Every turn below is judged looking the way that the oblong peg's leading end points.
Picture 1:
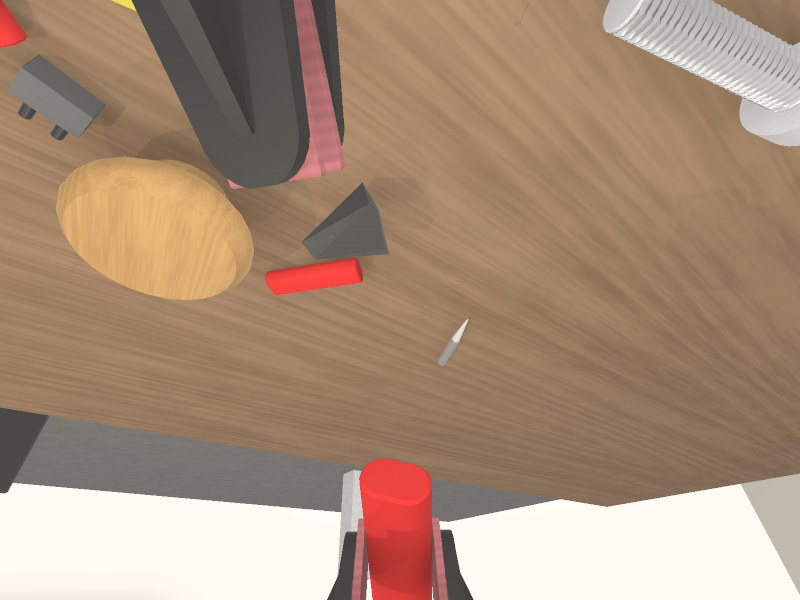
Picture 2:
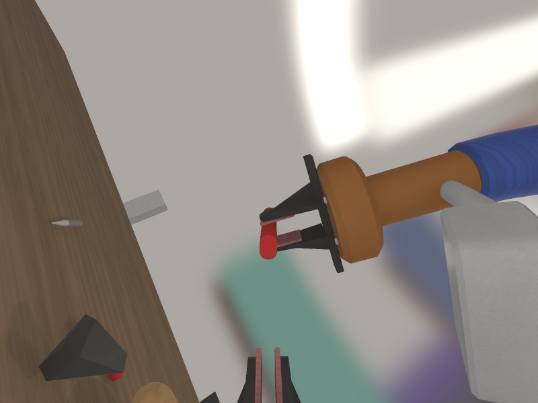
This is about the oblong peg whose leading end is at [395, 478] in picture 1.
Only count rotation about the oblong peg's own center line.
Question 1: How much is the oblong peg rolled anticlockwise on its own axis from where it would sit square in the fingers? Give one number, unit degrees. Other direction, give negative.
19

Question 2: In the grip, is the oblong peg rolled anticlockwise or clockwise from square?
Anticlockwise
